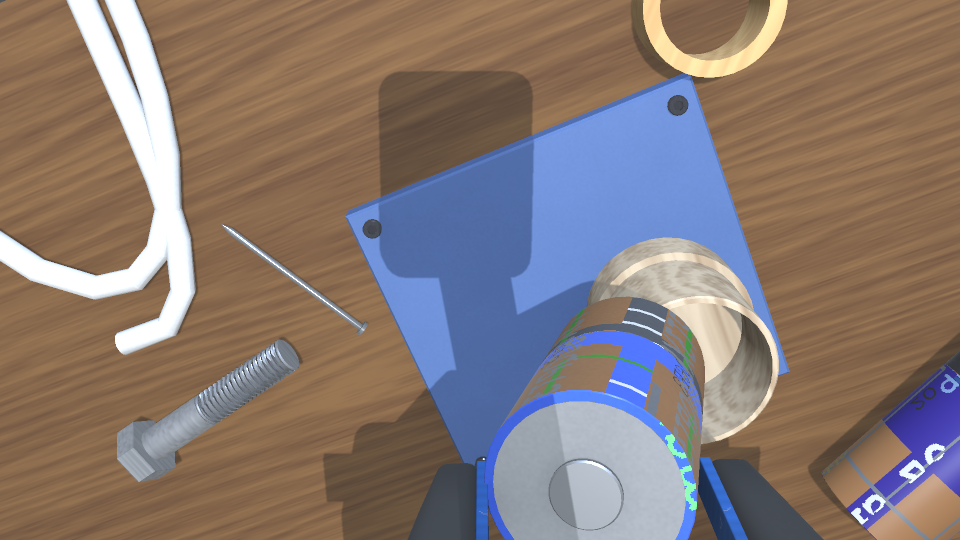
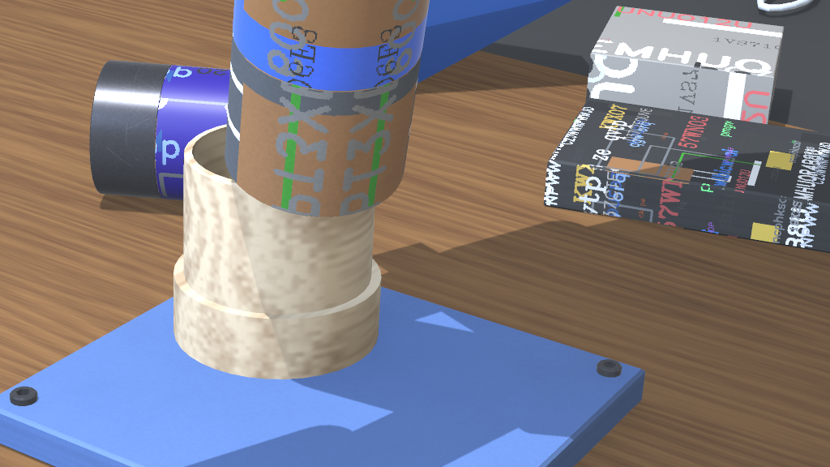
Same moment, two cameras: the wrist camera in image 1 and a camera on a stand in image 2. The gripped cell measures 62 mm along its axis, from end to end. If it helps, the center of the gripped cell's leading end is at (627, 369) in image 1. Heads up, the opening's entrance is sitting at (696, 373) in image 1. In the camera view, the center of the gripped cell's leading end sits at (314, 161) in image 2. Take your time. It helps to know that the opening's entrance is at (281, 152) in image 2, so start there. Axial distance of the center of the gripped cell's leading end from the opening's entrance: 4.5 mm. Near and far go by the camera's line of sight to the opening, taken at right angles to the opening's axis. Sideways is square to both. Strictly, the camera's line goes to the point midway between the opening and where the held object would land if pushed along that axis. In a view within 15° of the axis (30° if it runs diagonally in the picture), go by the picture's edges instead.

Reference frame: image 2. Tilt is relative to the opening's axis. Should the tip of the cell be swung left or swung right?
It should be swung right.

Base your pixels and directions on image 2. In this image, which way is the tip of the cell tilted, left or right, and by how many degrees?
Left, 3 degrees

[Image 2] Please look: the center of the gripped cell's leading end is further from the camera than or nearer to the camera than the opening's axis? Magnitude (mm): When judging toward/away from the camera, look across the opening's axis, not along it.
Nearer, 15.4 mm

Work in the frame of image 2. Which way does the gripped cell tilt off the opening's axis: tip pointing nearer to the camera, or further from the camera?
Further
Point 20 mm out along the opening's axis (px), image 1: (719, 416)
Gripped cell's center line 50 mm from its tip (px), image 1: (596, 463)
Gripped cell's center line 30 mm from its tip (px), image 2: (329, 23)
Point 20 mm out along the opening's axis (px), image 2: (283, 53)
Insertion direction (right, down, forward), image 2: [-0.06, 0.91, 0.41]
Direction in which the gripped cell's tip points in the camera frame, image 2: [-0.12, 0.76, 0.64]
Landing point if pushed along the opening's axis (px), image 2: (314, 183)
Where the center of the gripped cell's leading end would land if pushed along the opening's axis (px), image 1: (624, 360)

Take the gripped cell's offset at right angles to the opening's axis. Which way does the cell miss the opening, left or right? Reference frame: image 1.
left

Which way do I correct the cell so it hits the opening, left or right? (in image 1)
right
